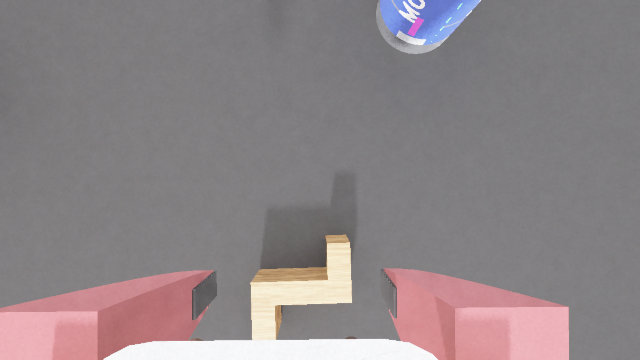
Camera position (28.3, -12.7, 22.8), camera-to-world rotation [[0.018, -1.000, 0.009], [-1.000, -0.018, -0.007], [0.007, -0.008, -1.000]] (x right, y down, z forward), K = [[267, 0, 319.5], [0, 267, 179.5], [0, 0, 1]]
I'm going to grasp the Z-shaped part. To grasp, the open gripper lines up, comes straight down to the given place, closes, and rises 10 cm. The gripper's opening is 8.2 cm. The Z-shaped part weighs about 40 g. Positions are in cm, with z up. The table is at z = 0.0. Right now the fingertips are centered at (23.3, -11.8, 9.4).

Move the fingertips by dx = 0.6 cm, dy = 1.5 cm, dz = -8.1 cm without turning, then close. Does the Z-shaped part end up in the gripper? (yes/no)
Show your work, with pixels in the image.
Open fingertips: (236, 237) and (338, 236)
Their height above the table: 1.3 cm
Way in: a finger hits the Z-shaped part at (340, 249).
Answer: no

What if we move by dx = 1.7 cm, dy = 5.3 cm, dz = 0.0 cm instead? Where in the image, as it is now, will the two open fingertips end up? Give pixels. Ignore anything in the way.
(111, 247) and (275, 246)

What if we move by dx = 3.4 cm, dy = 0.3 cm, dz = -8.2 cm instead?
(252, 202) and (354, 202)

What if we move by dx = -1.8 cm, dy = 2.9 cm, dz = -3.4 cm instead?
(190, 290) and (321, 289)

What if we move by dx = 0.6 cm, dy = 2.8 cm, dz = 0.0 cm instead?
(161, 269) and (324, 268)
